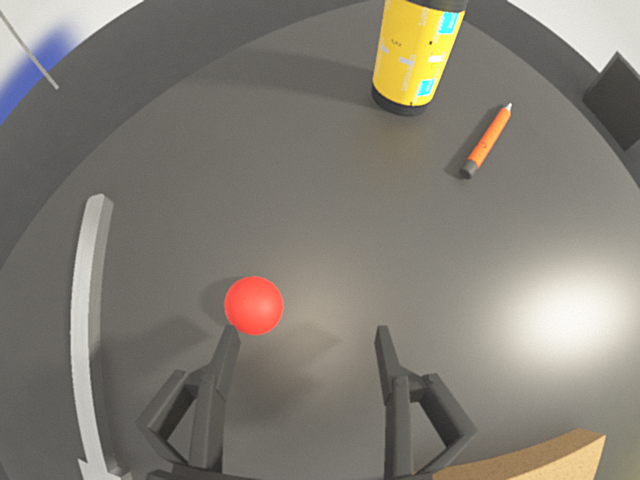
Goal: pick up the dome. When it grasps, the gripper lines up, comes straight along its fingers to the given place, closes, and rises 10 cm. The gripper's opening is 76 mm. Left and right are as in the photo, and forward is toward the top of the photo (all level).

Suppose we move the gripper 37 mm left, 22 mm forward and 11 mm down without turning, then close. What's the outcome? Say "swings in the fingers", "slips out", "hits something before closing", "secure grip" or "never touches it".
secure grip
